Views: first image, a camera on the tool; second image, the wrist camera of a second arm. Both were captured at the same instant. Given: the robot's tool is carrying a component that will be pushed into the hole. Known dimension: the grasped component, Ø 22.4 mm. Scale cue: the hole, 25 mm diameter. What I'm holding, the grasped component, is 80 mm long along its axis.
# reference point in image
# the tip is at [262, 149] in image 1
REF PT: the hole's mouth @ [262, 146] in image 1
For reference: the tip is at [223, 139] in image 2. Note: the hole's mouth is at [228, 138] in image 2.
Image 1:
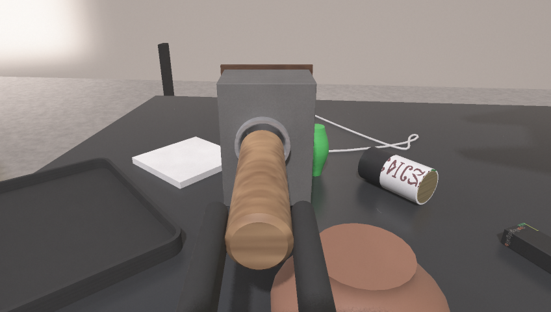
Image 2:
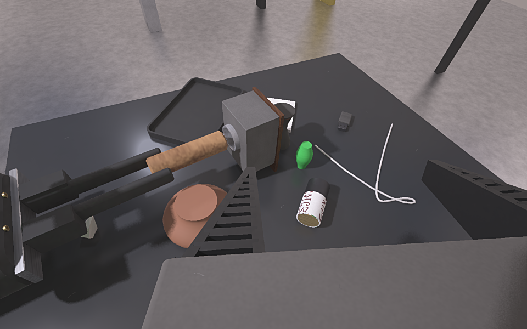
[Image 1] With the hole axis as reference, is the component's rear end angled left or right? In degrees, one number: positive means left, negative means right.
0

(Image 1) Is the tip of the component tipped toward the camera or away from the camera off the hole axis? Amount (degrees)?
0 deg

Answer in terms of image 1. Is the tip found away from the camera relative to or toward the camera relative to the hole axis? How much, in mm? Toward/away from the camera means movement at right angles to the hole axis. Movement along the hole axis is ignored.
Toward, 1 mm
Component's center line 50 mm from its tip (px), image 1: [260, 197]
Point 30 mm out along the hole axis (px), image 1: [261, 171]
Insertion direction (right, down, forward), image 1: [-0.02, -0.40, 0.92]
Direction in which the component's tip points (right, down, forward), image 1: [-0.02, -0.40, 0.92]
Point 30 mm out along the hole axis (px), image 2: [203, 148]
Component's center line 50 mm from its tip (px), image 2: [179, 157]
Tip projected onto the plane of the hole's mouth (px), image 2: [228, 137]
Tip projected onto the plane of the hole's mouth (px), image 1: [262, 144]

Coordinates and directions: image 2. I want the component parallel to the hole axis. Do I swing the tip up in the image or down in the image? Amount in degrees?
0 deg
